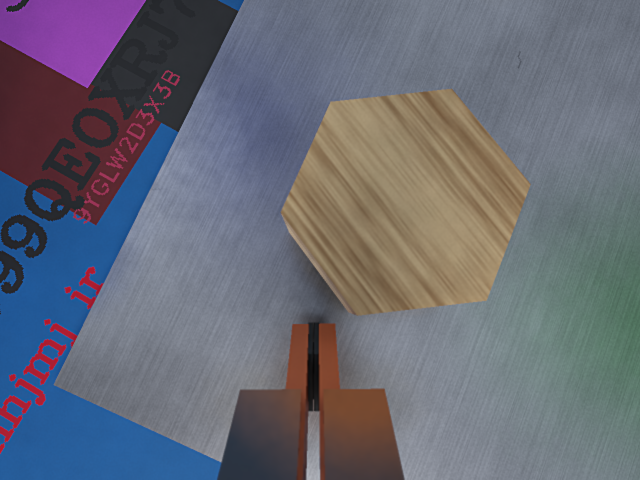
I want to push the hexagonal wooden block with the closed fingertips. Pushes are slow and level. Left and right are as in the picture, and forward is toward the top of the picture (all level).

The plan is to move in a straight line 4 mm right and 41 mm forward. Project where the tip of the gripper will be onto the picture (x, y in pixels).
(324, 233)

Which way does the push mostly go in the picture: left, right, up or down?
up

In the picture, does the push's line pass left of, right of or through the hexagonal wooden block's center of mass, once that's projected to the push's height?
Left of it

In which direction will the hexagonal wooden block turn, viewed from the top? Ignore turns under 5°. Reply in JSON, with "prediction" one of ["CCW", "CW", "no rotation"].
{"prediction": "CW"}

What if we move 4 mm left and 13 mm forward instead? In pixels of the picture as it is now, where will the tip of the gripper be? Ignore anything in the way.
(302, 312)
